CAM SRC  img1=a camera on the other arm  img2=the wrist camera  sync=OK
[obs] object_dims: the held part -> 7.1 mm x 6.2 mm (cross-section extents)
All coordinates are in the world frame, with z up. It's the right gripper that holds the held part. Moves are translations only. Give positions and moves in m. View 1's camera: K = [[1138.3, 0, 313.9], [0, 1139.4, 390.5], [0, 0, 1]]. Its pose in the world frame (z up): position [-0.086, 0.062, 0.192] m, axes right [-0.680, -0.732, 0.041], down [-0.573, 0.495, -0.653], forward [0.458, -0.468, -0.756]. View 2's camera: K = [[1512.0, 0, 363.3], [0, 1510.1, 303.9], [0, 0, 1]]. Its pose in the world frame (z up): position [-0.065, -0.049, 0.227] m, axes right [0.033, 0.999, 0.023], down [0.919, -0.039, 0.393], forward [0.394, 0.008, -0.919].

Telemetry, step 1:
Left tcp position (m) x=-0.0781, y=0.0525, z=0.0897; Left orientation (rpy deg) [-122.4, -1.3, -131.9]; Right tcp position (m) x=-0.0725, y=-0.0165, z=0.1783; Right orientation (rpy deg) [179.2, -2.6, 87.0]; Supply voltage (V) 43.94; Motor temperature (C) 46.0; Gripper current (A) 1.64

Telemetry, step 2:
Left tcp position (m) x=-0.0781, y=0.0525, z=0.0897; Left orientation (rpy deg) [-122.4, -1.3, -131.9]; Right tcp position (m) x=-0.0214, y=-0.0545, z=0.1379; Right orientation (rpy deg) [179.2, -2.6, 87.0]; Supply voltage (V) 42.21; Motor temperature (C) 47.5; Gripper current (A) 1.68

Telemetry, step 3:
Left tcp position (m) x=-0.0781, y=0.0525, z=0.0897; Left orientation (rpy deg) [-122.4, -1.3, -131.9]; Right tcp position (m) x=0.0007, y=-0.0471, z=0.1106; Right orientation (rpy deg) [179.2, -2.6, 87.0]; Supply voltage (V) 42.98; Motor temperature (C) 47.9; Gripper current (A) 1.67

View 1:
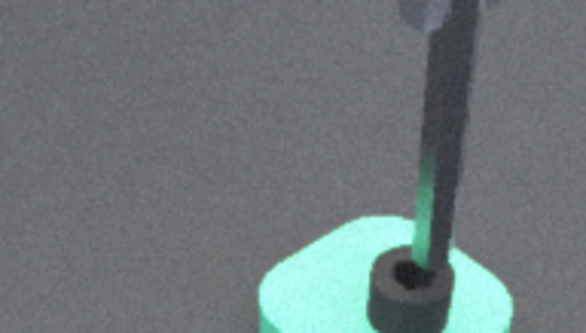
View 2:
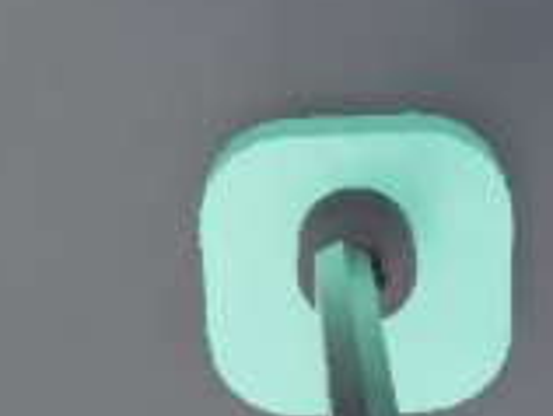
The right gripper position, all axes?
x=0.0007, y=-0.0471, z=0.1106
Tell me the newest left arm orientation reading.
[-122.4, -1.3, -131.9]
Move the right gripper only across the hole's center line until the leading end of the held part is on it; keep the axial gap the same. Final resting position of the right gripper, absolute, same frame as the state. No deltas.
x=0.0026, y=-0.0453, z=0.1106
